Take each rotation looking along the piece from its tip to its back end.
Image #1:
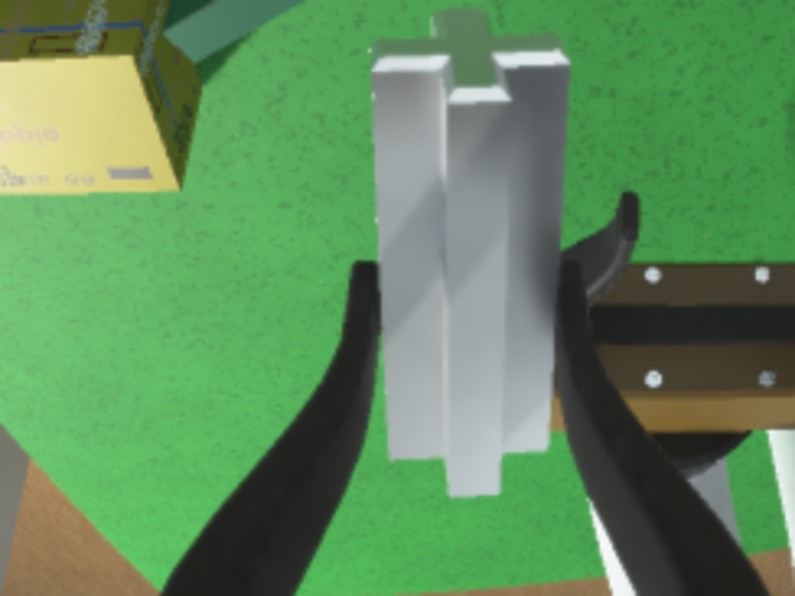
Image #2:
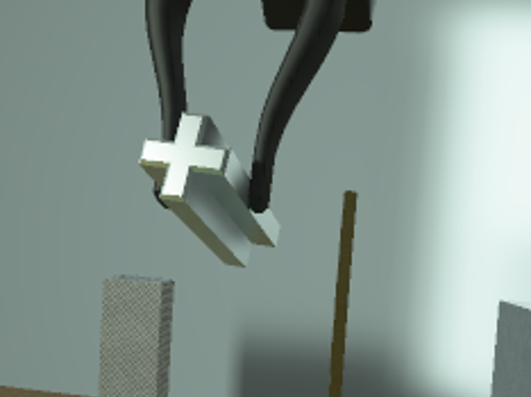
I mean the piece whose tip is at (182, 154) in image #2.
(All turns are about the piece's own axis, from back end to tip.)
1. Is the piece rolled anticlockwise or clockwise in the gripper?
clockwise
